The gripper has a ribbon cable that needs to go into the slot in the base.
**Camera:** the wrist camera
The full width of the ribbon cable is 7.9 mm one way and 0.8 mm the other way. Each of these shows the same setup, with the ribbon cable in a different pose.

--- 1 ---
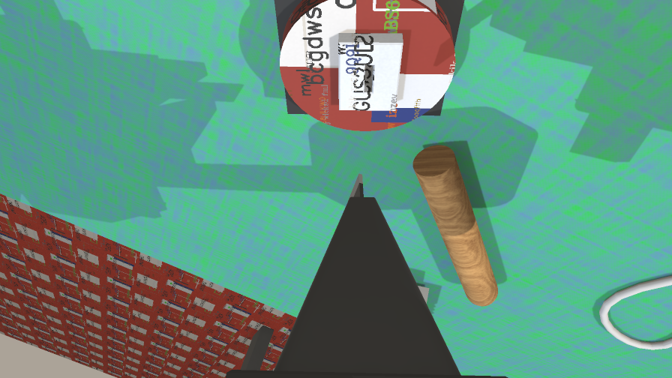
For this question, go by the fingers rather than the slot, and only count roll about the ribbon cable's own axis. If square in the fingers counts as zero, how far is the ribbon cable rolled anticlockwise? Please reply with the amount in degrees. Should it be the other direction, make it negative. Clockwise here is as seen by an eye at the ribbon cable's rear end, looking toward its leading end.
-18.0

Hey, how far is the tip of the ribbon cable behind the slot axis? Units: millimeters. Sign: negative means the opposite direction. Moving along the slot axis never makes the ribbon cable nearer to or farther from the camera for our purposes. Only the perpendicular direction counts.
6.1

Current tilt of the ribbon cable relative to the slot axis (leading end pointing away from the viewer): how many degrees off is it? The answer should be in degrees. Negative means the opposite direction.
19.9

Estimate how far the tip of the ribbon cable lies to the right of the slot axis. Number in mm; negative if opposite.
-3.5
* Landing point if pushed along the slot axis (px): (355, 97)
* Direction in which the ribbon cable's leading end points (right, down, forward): [0.01, -0.54, 0.84]

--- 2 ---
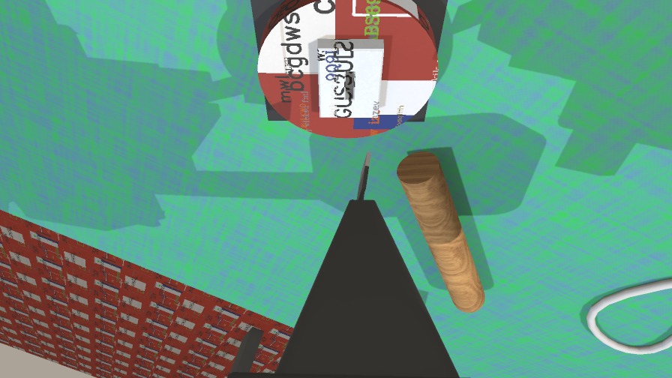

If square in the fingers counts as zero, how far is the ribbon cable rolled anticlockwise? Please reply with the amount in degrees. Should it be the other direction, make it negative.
-9.0

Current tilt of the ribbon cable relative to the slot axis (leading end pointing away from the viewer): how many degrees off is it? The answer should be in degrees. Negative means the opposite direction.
0.6

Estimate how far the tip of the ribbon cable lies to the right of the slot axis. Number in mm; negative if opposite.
3.5
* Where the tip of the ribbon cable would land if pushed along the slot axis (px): (363, 86)
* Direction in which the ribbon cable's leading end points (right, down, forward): [0.15, -0.79, 0.60]

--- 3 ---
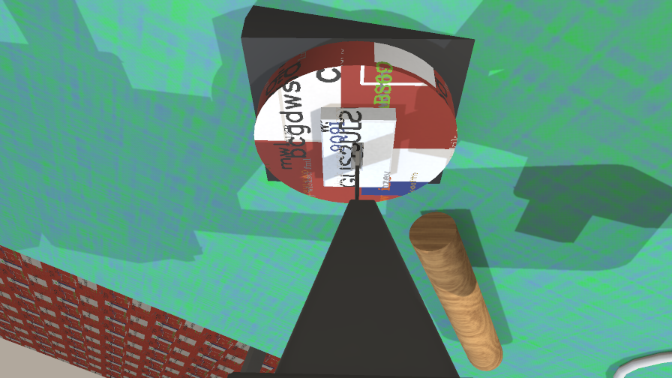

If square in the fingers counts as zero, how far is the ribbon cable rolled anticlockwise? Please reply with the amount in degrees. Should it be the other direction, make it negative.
0.0

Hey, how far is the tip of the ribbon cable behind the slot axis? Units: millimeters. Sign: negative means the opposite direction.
0.0

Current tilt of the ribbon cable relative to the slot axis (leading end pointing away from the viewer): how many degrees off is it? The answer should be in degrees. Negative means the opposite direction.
0.0

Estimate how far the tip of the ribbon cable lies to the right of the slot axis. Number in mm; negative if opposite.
0.0
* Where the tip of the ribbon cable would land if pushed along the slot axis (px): (357, 157)
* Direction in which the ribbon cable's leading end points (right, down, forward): [0.03, -0.80, 0.60]

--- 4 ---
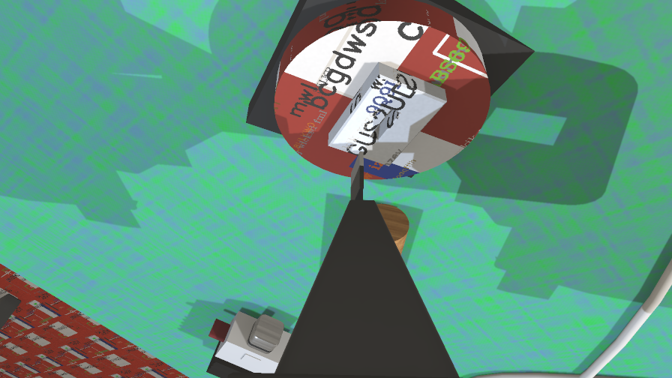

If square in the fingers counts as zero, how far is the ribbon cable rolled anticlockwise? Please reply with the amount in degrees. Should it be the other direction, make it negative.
-13.2

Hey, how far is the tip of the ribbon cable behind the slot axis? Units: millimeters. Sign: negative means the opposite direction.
8.6

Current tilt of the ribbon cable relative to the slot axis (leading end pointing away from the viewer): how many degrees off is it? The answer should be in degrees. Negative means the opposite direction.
-0.2

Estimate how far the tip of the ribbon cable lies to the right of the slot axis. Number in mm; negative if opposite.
-6.4
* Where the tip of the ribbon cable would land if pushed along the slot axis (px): (356, 154)
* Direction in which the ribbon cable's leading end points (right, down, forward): [0.03, -0.80, 0.60]

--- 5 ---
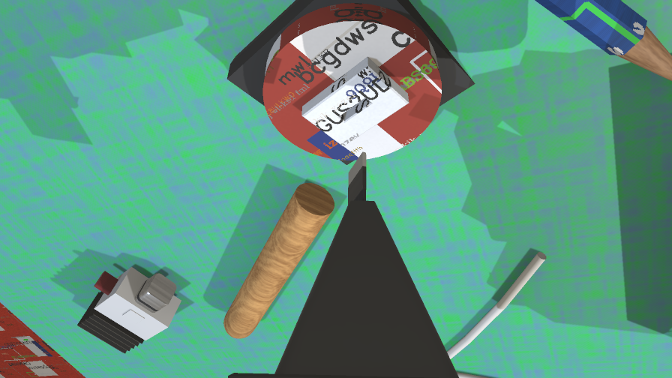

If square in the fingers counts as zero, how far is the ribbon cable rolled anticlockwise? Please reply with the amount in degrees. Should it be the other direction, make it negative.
-22.5

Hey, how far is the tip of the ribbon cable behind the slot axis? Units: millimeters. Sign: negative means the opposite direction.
-3.9

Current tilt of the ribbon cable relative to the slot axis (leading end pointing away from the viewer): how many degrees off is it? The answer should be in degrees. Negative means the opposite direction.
-2.5

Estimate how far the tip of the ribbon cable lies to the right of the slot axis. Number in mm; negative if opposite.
0.2
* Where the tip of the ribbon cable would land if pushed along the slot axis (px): (355, 98)
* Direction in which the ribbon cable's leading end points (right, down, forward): [0.03, -0.80, 0.60]

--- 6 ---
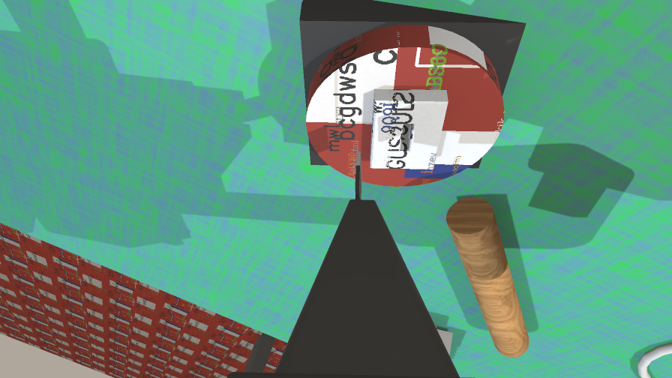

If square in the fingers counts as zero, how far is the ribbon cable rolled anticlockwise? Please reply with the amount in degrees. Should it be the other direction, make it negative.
3.9

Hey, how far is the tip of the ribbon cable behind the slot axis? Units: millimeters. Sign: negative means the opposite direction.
-1.1

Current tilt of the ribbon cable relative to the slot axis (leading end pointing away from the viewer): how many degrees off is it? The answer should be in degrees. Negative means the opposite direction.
0.4

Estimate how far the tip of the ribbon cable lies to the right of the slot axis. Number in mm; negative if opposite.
-10.8
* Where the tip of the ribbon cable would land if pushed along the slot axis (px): (359, 137)
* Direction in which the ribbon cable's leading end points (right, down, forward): [0.06, -0.79, 0.61]

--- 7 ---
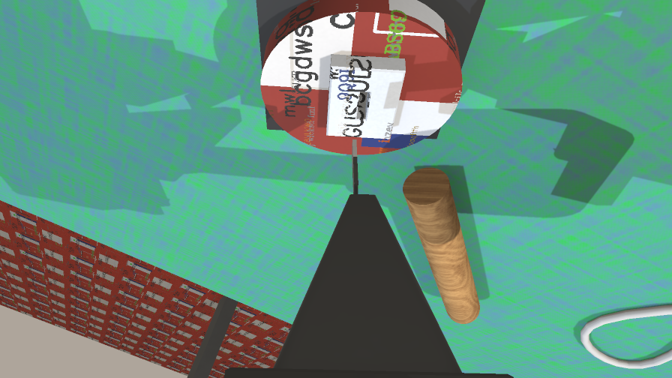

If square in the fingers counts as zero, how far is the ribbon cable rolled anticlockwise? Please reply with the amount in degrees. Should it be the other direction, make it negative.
0.4

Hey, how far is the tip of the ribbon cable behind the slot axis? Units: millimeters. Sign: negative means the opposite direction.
-0.3

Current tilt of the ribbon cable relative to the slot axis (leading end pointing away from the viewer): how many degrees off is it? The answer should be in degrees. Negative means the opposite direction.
-9.9

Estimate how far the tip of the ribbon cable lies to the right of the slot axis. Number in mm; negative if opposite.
-1.9
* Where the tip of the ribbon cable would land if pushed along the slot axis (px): (354, 105)
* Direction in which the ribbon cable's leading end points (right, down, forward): [-0.02, -0.92, 0.40]

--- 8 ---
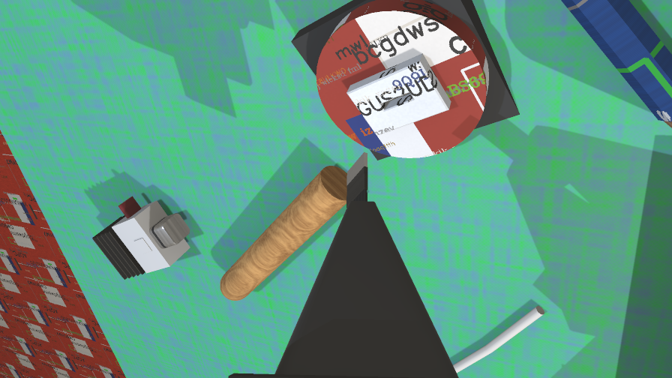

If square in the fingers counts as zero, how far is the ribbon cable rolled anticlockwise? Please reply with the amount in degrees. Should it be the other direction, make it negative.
-27.5

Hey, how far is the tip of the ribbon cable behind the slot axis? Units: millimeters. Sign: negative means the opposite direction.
-2.8

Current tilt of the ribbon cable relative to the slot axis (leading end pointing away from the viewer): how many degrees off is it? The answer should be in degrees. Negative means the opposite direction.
-3.4

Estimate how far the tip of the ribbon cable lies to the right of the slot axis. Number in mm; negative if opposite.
-3.5
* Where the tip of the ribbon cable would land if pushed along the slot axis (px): (387, 89)
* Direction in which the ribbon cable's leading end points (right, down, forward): [0.03, -0.80, 0.60]
